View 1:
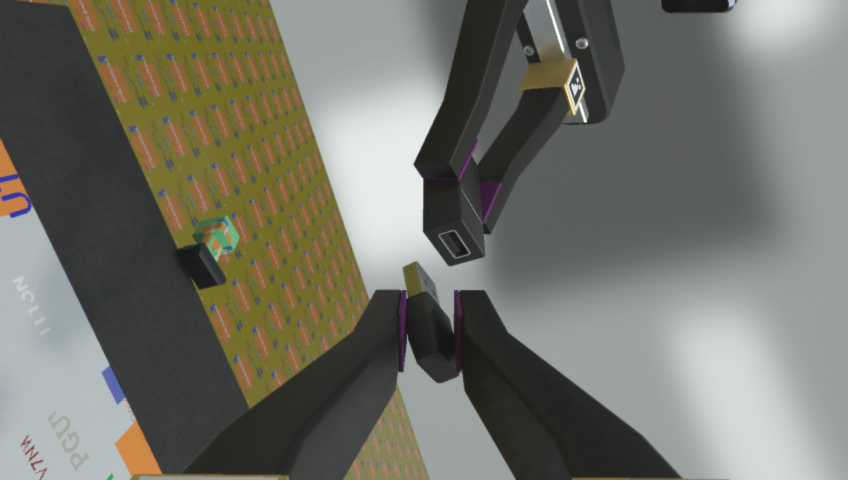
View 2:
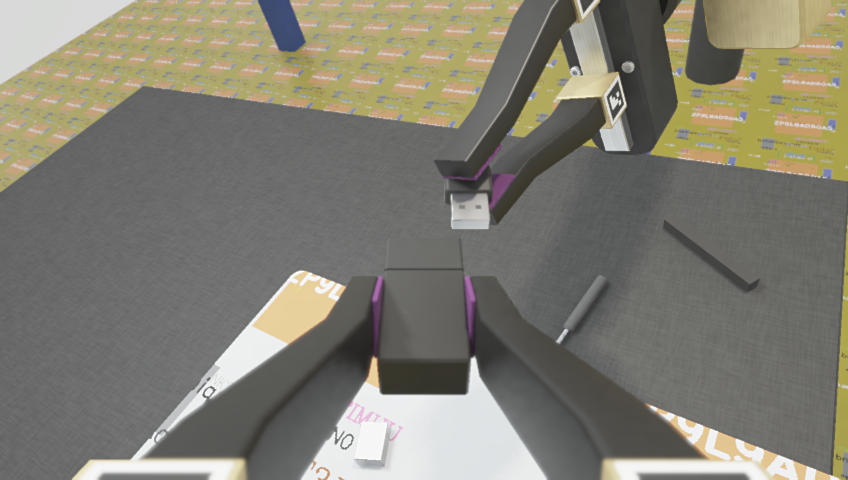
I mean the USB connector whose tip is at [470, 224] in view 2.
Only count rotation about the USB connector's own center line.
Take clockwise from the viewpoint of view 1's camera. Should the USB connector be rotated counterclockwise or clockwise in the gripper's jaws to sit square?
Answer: Clockwise
